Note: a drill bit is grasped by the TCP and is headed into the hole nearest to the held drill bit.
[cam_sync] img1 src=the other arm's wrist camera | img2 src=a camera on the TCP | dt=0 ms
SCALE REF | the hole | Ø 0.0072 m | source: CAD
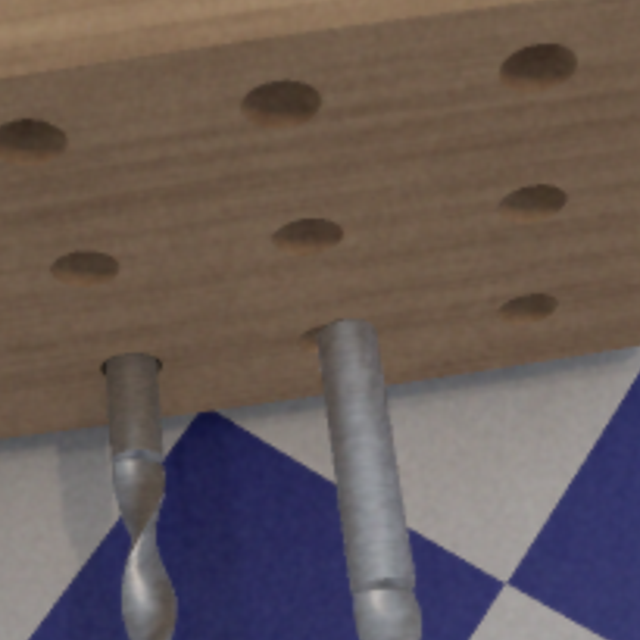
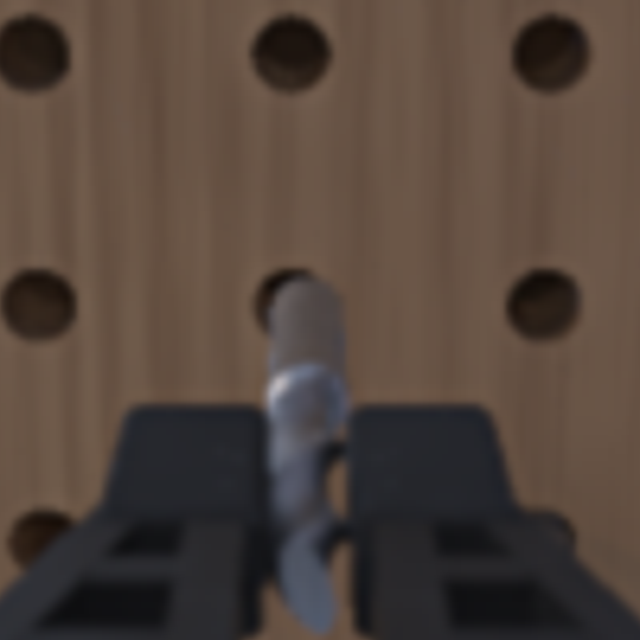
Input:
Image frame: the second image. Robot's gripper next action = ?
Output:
Shift the drill bit 0.0015 m left and 0.0025 m down in the image. Then slide it straight in.
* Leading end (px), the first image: (345, 329)
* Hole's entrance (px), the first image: (307, 237)
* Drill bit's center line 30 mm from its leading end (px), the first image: (388, 619)
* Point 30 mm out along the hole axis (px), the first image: (344, 513)
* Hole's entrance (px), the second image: (291, 305)
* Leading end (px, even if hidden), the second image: (308, 308)
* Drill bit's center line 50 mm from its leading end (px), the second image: (307, 516)
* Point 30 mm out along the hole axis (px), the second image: (288, 406)
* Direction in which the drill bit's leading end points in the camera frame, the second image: [0.00, -0.23, 0.97]
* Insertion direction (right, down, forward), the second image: [0.00, -0.23, 0.97]
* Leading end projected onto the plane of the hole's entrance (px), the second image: (308, 279)
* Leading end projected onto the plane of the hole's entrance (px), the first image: (333, 240)

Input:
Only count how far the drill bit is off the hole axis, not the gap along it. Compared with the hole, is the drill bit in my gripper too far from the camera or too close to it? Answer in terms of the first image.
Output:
It's too far from the camera.
